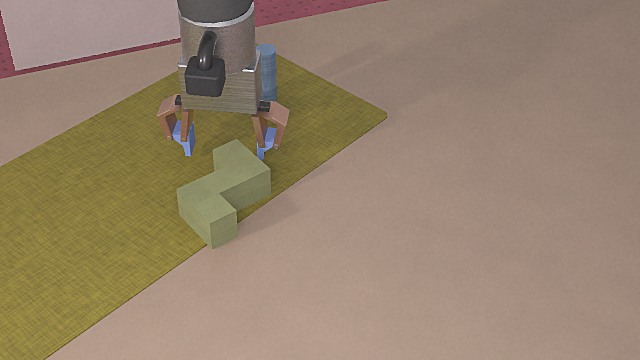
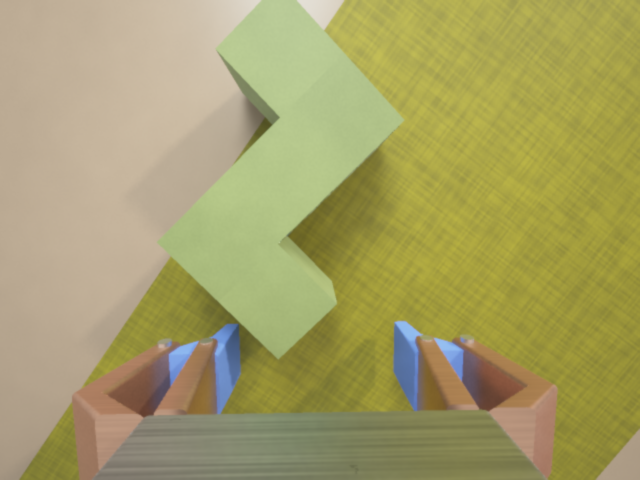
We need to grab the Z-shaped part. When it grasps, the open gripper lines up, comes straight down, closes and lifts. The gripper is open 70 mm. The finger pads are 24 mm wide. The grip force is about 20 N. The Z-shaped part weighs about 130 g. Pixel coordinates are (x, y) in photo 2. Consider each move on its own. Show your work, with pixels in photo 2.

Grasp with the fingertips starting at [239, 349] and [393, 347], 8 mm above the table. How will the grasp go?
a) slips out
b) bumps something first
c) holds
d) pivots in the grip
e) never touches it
Way in: clear.
The fingers overlap it by 26 mm from their tips.
They meet a corner or a slope.
That's too steep for friction to hold.
Answer: a

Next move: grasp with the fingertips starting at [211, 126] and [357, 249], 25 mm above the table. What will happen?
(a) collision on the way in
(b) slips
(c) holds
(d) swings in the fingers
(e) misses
Way in: clear.
The fingers overlap it by 9 mm from their tips.
Width at the pads: 30 mm
Once gripped, the pads press on it head-on.
Weight: about 130 g
Center of mass: [284, 186], 0 mm horizontally from the middle of where it's gripped
The pads can hold that.
Answer: c

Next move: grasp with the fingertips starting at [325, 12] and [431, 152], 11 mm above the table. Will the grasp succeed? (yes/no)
Way in: clear.
The fingers overlap it by 23 mm from their tips.
They only catch its edge, so the first finger pushes it aside.
Answer: no

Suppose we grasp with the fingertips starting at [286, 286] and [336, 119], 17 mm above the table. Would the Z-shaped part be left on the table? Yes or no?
Way in: a finger hits the Z-shaped part at [319, 78].
Answer: Yes

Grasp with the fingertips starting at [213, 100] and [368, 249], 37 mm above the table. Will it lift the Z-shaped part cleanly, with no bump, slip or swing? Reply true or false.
Way in: clear.
Between the pads: nothing. They close 3 mm short of it.
Answer: false

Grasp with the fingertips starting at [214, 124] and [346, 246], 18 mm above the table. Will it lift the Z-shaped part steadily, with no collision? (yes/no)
Way in: clear.
The fingers overlap it by 16 mm from their tips.
Width at the pads: 30 mm
Once gripped, the pads press on it head-on.
Weight: about 130 g
Center of mass: [284, 186], 1 mm horizontally from the middle of where it's gripped
The pads can hold that.
Answer: yes
